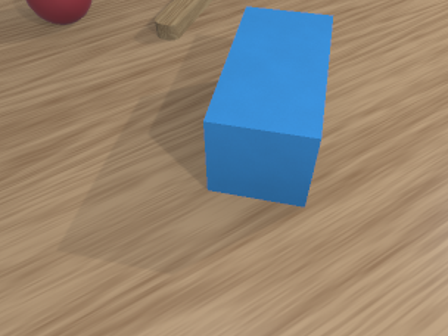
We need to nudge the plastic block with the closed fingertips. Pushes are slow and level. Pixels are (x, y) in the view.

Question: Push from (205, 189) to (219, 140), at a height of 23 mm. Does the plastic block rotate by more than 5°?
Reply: Yes
